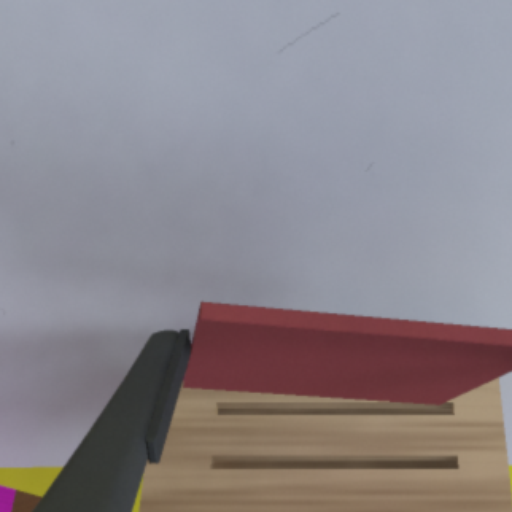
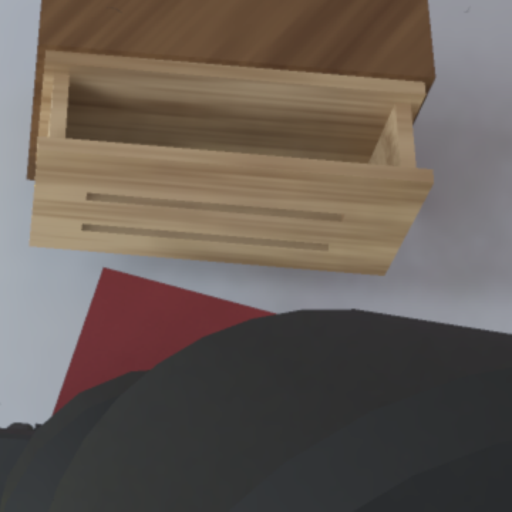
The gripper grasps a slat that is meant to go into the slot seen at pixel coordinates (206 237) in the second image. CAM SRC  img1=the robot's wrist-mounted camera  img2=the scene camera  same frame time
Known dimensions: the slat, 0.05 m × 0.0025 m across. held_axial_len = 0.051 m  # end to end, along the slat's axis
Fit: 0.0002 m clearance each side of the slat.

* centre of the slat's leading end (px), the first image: (315, 390)
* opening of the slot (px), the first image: (334, 408)
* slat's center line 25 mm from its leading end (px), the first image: (344, 364)
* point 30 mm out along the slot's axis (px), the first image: (333, 340)
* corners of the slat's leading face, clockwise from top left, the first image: (184, 375), (439, 393), (439, 405), (182, 388)
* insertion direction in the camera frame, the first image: [0.00, 0.52, 0.85]
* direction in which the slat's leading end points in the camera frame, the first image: [-0.22, 0.27, 0.94]
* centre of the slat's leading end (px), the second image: (227, 304)
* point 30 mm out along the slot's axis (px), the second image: (205, 373)
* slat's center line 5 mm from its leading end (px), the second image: (222, 322)
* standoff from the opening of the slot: 16.6 mm
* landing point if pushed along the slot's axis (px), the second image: (227, 229)
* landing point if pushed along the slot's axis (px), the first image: (317, 424)
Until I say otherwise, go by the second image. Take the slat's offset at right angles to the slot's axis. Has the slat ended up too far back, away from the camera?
No
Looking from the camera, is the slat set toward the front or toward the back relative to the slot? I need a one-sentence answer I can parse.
It is set toward the front.
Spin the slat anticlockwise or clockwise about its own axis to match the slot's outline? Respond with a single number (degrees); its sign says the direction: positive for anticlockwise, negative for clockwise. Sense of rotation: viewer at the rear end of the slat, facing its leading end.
0
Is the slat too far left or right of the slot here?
right
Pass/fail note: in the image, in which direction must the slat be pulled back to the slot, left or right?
Left
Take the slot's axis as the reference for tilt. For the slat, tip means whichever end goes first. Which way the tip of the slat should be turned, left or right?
It should be turned to the left.
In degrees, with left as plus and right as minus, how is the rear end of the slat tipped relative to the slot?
+10°
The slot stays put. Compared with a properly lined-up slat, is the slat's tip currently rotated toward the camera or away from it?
The tip is rotated 17° away from the camera.
